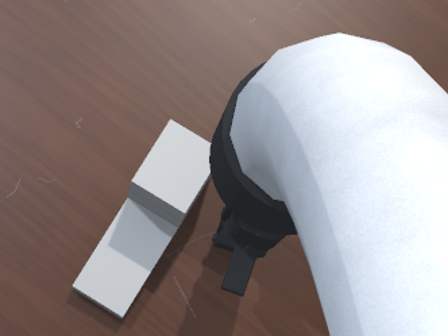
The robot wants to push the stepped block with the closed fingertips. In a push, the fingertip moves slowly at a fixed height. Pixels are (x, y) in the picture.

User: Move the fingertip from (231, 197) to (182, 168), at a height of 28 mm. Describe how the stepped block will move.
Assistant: It slides, and turns counterclockwise by about 25° (seen from above).
